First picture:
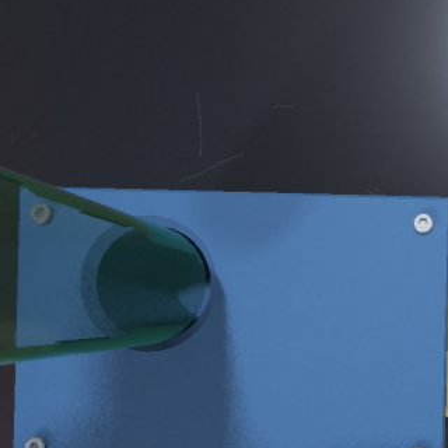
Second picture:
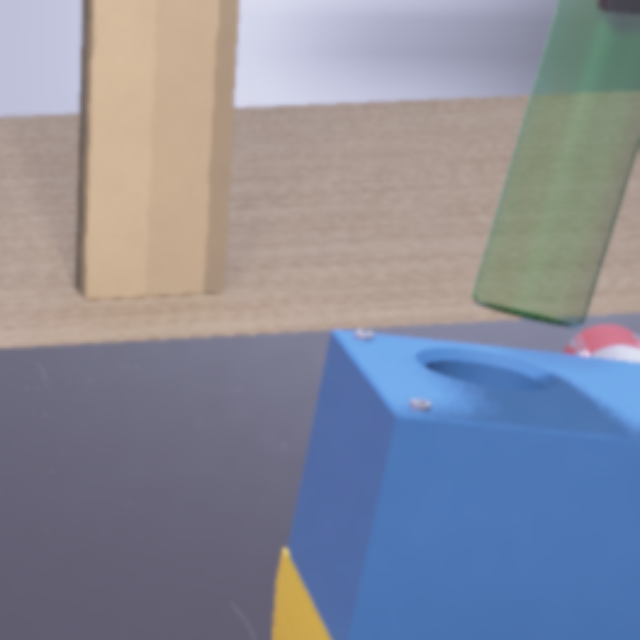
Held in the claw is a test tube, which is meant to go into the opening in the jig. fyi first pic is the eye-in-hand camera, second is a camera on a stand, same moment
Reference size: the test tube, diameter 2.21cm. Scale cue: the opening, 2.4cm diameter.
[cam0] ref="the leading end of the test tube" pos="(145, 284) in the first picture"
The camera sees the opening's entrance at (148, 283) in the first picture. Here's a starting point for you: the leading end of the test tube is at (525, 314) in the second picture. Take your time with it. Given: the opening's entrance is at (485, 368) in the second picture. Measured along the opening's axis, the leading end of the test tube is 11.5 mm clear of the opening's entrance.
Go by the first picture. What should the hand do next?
Tilt the test tube's tail end 5 deg toward the bottom of the picture and 7 deg to the far side, pivoting on its tip. Shift the test tube 5.6 mm to the far side. Then push it straight in.
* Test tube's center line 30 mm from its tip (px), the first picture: (49, 274)
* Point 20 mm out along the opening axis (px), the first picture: (86, 290)
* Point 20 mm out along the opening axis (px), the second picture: (508, 270)
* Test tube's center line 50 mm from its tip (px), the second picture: (603, 59)
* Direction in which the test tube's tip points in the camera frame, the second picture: [-0.20, 0.94, 0.27]
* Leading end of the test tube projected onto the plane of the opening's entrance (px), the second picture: (512, 370)
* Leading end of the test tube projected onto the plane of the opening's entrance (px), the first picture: (175, 281)
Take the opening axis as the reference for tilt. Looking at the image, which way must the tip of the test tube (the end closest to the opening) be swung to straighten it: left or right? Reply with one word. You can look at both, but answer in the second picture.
right
